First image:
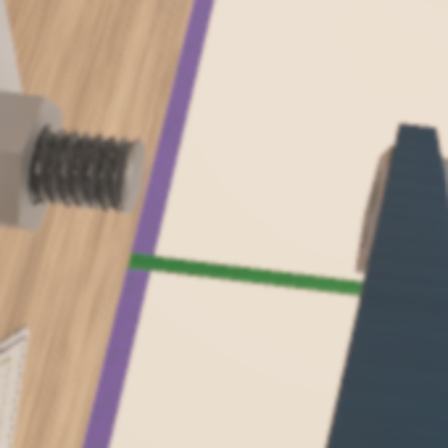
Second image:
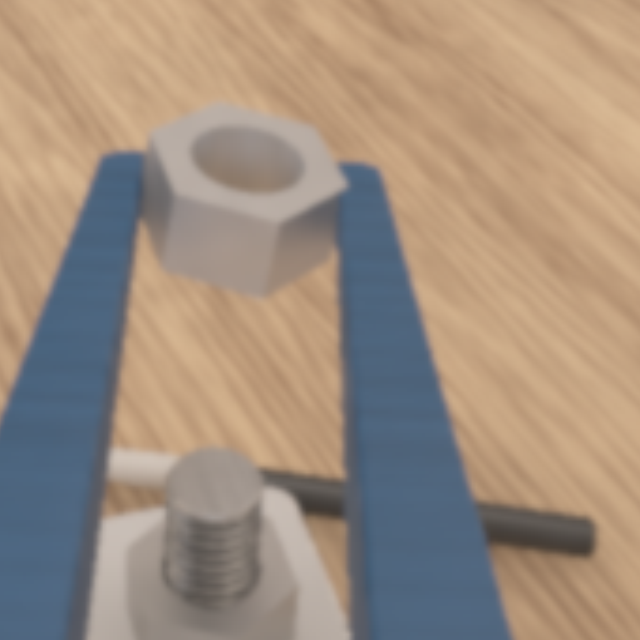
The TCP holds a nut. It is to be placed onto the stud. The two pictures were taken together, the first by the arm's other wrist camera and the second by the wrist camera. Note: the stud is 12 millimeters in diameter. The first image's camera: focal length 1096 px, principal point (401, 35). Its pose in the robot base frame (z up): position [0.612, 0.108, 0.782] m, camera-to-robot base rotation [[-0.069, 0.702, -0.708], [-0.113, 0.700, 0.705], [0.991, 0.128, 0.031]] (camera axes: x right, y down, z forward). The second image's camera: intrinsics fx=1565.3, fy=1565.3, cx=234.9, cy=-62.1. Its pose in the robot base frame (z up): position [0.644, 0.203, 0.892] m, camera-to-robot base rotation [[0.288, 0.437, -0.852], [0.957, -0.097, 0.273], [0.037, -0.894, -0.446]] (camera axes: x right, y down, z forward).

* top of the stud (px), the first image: (136, 176)
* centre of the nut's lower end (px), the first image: (371, 209)
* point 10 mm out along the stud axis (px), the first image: (201, 184)
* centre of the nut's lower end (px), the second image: (232, 235)
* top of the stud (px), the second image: (214, 480)
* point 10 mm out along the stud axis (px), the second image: (217, 417)
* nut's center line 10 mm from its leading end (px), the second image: (247, 160)
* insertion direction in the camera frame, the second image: [-0.04, 0.89, 0.45]
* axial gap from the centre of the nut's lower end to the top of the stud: 0.0363 m
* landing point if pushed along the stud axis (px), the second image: (221, 479)
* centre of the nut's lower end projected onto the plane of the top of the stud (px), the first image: (136, 180)

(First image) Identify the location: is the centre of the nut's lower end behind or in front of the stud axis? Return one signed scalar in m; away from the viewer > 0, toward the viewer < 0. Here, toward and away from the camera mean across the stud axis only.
+0.0006

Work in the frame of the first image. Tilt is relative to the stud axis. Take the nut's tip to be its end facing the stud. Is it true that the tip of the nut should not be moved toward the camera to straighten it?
Yes

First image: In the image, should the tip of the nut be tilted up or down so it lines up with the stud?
down

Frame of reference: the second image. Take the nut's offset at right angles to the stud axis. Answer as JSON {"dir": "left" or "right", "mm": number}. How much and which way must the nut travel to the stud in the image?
{"dir": "left", "mm": 0.8}

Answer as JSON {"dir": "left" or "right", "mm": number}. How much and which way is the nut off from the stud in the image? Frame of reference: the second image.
{"dir": "right", "mm": 0.8}

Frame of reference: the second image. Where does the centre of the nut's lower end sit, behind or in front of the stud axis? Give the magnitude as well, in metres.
behind, 0.0002 m
